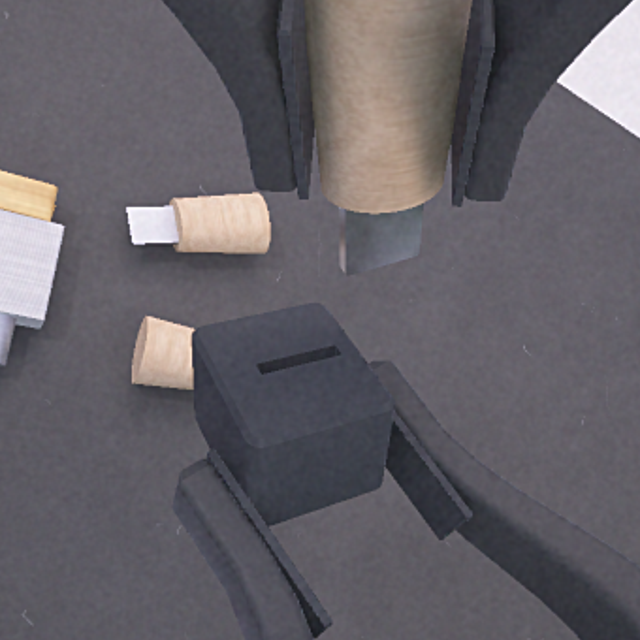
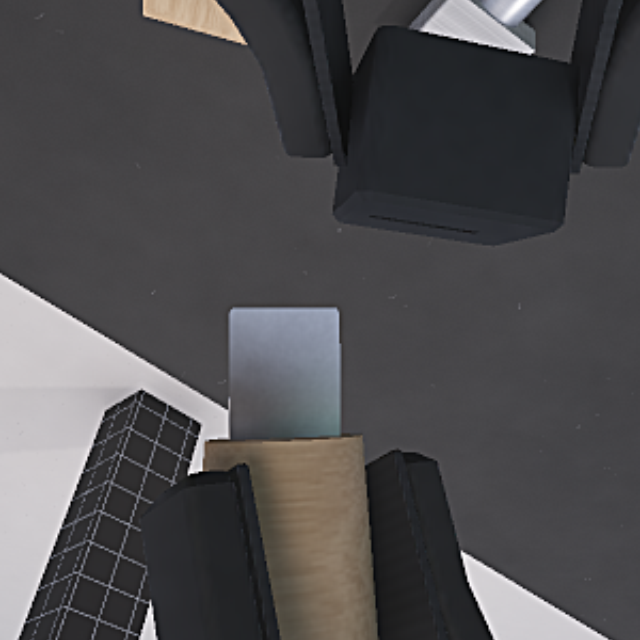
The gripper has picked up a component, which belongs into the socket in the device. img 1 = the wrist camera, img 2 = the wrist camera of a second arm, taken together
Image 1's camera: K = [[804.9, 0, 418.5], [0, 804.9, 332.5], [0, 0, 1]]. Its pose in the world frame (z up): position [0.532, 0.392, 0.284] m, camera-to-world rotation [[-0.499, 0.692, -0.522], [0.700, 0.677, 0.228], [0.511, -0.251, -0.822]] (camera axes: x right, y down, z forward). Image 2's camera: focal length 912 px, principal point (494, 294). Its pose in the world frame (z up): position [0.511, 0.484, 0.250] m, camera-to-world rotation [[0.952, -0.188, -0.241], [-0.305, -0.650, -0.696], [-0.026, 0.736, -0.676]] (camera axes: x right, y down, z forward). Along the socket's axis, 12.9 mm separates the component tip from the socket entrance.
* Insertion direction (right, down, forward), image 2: [0.12, -0.99, 0.05]
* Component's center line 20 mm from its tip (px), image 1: (384, 160)

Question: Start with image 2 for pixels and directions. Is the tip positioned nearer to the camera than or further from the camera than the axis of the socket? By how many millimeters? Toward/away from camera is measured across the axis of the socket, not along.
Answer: 2.6 mm further

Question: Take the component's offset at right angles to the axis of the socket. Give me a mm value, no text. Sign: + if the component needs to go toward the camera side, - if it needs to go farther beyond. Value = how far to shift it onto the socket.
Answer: 2.6

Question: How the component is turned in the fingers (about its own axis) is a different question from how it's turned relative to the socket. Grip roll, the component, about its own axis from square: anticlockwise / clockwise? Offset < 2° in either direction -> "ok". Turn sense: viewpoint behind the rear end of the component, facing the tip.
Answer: Anticlockwise
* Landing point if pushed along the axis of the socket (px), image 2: (298, 209)
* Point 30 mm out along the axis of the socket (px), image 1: (309, 197)
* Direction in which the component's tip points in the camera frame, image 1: [-0.06, 0.70, 0.72]
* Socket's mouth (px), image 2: (424, 224)
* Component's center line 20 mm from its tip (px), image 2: (285, 467)
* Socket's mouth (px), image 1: (299, 359)
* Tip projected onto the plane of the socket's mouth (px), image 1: (372, 323)

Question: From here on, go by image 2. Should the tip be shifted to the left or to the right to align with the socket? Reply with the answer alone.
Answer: Right
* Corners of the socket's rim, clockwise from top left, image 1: (255, 364), (335, 345), (342, 354), (261, 374)
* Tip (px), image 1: (380, 262)
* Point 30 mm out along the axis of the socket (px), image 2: (394, 458)

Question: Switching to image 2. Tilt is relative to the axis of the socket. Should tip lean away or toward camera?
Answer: toward

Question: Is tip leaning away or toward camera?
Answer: away
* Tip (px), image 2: (284, 309)

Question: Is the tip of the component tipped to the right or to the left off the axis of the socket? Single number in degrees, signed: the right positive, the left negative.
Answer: -8

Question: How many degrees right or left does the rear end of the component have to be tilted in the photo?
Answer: 8° left.
